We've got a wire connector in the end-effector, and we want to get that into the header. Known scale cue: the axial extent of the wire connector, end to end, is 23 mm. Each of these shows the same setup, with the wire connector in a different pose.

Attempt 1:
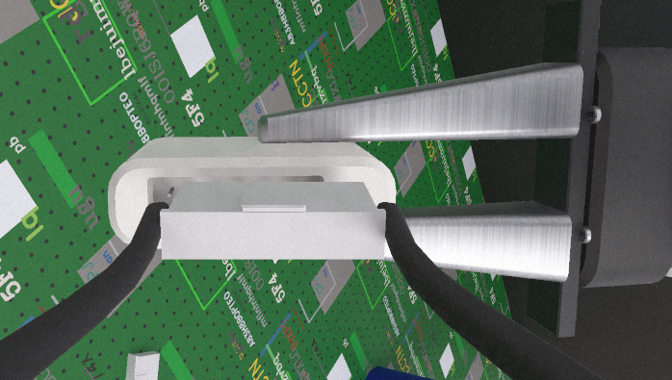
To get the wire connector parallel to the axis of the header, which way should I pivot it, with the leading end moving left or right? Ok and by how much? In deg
2.7 degrees left
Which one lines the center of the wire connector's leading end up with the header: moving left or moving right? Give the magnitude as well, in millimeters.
8.0 mm left
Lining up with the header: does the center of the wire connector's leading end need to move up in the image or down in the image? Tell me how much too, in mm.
0.2 mm down
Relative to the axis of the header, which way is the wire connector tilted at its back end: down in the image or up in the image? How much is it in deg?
4.3 degrees down
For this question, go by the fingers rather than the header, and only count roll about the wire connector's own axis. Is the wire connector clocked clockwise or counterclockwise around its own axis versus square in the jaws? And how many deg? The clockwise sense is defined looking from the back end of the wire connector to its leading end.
0.0 degrees
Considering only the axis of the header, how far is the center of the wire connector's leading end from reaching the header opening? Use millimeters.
Hard to tell when looking along the axis: roughly 0 to 17 mm. A look from the side would help.

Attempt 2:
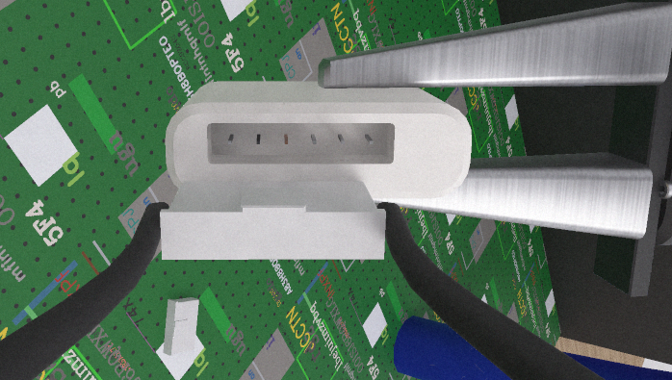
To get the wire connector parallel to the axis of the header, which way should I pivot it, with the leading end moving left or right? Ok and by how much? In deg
0.1 degrees right
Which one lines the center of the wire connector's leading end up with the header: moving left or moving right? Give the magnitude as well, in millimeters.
5.8 mm right
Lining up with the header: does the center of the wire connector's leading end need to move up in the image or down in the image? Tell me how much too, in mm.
12.2 mm up
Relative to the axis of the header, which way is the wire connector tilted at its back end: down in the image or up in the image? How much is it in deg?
0.2 degrees down
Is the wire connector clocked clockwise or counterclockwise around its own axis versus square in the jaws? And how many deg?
0.0 degrees
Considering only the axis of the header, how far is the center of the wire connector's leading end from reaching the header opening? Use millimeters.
Hard to tell when looking along the axis: roughly 0 to 9 mm. A look from the side would help.

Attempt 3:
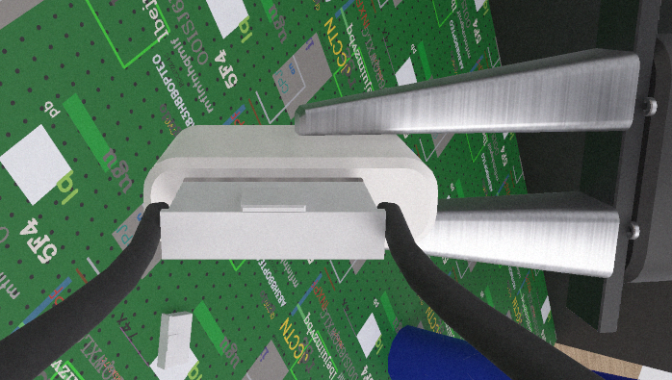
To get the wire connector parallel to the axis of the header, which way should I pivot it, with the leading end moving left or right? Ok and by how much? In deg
0.0 degrees
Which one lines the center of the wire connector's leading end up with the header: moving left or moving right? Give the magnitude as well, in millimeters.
0.0 mm
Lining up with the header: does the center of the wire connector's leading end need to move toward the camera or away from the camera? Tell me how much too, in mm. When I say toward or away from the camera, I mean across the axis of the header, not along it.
0.0 mm
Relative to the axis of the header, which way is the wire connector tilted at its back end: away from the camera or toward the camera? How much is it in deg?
0.0 degrees
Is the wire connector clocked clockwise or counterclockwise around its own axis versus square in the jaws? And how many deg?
0.0 degrees
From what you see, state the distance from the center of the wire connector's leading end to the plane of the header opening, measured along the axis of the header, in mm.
3.1

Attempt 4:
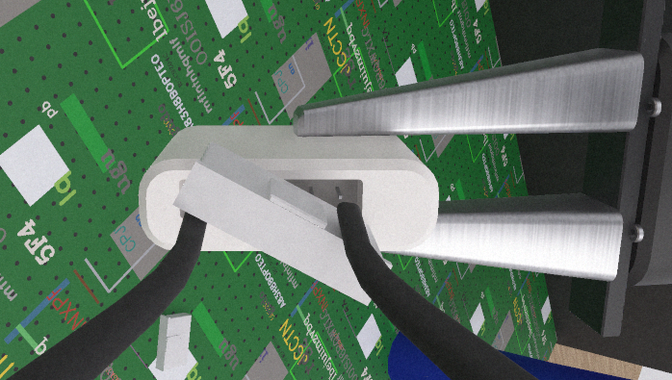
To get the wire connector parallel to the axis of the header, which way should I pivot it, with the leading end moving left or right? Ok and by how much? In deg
0.0 degrees
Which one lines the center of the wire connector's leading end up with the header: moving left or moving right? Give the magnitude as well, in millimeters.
2.5 mm left
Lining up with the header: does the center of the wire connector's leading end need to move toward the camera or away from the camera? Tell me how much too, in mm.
0.3 mm toward
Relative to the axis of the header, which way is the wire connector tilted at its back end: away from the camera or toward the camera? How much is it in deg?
0.0 degrees
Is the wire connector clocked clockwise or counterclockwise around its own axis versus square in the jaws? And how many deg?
28.9 degrees clockwise
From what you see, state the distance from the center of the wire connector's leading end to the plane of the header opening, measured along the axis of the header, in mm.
0.2

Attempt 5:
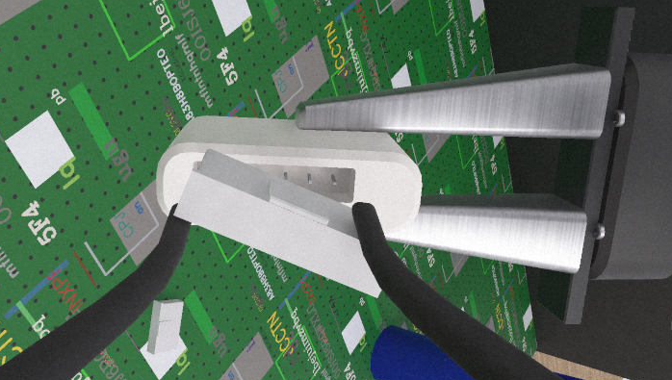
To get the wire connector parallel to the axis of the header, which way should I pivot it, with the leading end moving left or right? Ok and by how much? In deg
0.0 degrees
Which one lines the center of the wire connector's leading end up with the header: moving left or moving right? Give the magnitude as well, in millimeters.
2.4 mm left
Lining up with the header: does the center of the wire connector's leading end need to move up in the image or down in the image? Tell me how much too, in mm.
0.9 mm down
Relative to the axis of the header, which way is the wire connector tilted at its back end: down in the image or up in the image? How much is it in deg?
0.0 degrees
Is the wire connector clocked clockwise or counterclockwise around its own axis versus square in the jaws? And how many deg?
23.3 degrees clockwise
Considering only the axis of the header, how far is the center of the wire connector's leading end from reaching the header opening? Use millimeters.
Hard to tell when looking along the axis: roughly 13 to 30 mm. A look from the side would help.

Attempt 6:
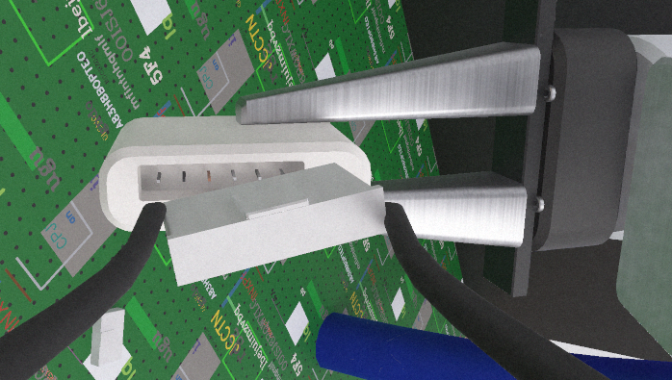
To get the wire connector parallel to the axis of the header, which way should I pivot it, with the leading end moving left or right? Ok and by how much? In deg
7.7 degrees right
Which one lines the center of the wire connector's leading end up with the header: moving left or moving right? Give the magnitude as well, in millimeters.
5.8 mm left
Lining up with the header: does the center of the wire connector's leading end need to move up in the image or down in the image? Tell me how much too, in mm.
0.2 mm up
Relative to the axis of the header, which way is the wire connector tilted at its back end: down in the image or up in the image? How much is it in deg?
0.3 degrees down
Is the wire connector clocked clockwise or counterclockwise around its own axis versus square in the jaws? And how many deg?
9.6 degrees counterclockwise
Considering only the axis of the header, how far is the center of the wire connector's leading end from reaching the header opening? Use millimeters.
Hard to tell when looking along the axis: roughly 10 to 27 mm. A look from the side would help.

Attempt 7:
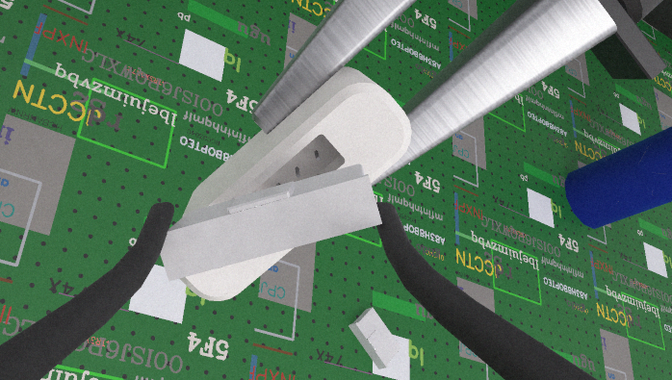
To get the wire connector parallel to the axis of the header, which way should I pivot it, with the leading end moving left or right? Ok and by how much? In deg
5.9 degrees left
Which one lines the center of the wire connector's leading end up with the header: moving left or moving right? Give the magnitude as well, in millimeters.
2.2 mm left
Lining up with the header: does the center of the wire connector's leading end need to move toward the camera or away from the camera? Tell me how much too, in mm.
1.9 mm away
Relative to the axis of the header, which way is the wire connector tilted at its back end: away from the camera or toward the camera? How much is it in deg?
6.0 degrees toward
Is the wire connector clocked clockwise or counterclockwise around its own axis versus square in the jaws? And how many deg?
16.8 degrees counterclockwise
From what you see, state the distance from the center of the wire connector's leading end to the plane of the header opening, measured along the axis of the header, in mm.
9.6

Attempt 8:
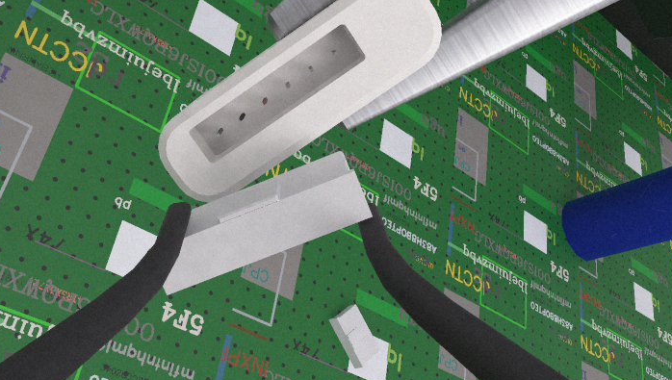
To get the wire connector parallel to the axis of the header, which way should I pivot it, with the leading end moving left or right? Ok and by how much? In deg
0.5 degrees left
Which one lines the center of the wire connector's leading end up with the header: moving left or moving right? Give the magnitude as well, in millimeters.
2.6 mm right
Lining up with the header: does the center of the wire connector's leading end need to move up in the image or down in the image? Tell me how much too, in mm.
22.6 mm up
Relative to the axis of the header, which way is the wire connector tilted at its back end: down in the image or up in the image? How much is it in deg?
0.4 degrees down
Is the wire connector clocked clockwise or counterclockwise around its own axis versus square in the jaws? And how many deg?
22.4 degrees counterclockwise
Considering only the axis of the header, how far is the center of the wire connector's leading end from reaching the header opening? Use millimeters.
Hard to tell when looking along the axis: roughly 0 to 10 mm. A look from the side would help.
